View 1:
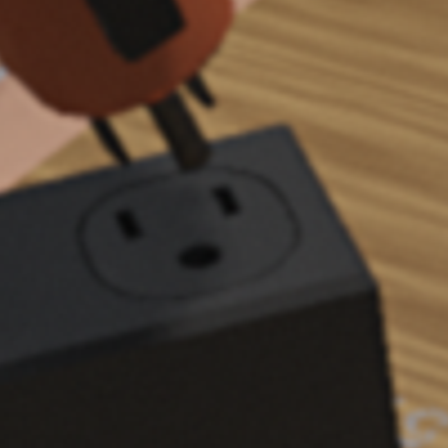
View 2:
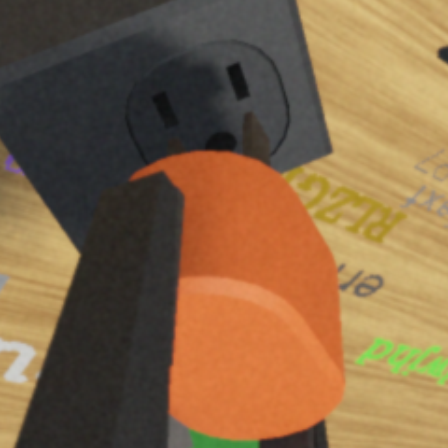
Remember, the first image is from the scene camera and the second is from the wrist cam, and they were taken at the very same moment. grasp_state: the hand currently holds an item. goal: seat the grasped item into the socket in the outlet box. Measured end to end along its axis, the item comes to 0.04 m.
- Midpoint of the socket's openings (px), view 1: (188, 232)
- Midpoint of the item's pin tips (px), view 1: (178, 143)
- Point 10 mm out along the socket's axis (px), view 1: (176, 165)
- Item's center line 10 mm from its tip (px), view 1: (142, 80)
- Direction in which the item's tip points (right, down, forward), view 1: [0.34, 0.69, 0.64]
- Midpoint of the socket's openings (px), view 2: (211, 119)
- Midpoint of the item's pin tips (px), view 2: (234, 161)
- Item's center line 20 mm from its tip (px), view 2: (231, 257)
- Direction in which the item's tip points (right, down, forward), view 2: [-0.04, -0.82, 0.57]
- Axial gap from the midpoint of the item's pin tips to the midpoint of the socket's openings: 12.3 mm
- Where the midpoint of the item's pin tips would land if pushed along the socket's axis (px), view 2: (214, 113)
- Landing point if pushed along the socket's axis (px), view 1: (192, 227)
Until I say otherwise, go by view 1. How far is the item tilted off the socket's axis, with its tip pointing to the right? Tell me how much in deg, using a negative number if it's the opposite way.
+17
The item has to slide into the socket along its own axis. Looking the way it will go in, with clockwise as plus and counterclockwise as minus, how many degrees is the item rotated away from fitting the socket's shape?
-10°
